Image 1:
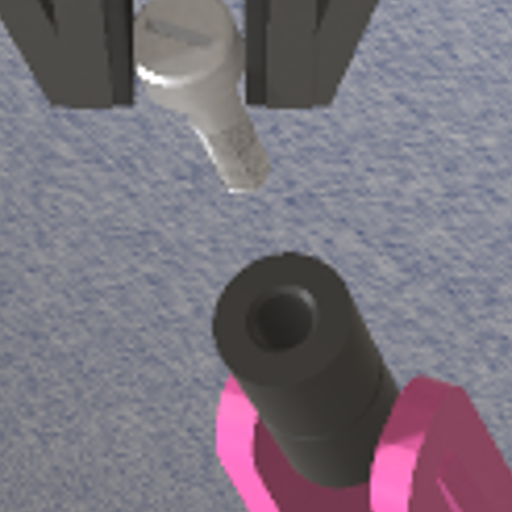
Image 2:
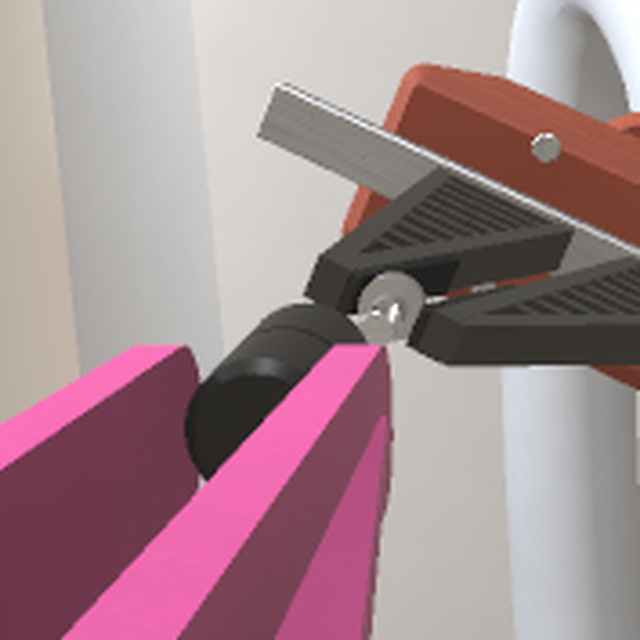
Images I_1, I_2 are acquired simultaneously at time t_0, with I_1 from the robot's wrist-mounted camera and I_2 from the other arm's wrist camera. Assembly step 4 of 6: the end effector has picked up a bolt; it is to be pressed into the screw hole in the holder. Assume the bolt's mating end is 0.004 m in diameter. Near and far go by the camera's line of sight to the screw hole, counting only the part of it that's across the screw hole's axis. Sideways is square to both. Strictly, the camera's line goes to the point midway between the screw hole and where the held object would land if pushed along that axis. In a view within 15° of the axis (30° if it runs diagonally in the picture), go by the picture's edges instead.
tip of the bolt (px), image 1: (245, 171)
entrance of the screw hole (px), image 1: (281, 319)
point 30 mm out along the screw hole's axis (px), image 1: (186, 153)
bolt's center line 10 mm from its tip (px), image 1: (212, 103)
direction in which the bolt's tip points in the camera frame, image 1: [0.23, 0.30, 0.93]
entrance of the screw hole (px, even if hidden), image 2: (308, 367)
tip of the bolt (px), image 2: (374, 330)
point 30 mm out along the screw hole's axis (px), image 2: (350, 309)
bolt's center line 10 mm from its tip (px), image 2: (385, 316)
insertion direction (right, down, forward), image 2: [0.00, 0.22, -0.98]
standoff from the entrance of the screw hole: 25.9 mm
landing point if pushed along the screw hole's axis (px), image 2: (341, 383)
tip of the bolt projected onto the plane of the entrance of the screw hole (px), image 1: (321, 312)
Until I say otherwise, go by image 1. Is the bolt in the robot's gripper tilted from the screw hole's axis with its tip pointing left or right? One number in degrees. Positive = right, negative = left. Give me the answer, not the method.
-1
